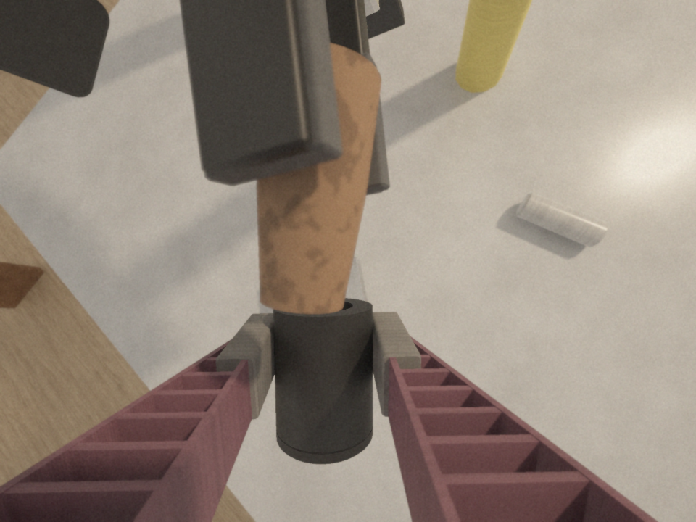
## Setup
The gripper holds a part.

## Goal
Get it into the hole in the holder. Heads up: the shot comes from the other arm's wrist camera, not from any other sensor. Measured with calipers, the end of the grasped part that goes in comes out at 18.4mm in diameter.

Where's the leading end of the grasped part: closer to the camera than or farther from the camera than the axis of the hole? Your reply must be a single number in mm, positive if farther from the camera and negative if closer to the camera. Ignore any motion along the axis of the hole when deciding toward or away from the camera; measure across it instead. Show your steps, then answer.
Leading end at (302, 302), hole at (323, 305)
Gap along the axis ≈ 9.1 mm
Pushed straight in, it lands at (303, 352)
Its miss has a component of 42.8 px closer to the camera
Scale that way ≈ 0.97 px/mm
Offset = 42.8 / 0.97 = 44.1 mm
So: -44.1

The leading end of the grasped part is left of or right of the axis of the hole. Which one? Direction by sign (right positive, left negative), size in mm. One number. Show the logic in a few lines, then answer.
Leading end at (302, 302), hole at (323, 305)
Gap along the axis ≈ 9.1 mm
Pushed straight in, it lands at (303, 352)
Its miss has a component of 19.1 px left
Scale that way ≈ 3.99 px/mm
Offset = 19.1 / 3.99 = 4.8 mm
So: -4.8

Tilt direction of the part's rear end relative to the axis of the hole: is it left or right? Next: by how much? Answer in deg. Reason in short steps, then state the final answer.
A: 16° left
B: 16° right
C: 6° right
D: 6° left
Leading end at (302, 302)
20 mm back along its center line: (312, 187)
If it were straight, that would be at (300, 188)
The difference has a component of 12.4 px right
At about 5.87 px/mm, that's 12.4 / 5.87 = 2.1 mm
Its rear end leans asin(2.1 / 20) = 6° that way, so its leading end points left
So: C

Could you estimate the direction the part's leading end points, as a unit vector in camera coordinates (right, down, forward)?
[-0.10, 0.99, 0.11]

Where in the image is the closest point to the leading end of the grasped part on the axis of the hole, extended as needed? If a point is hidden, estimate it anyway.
(323, 277)
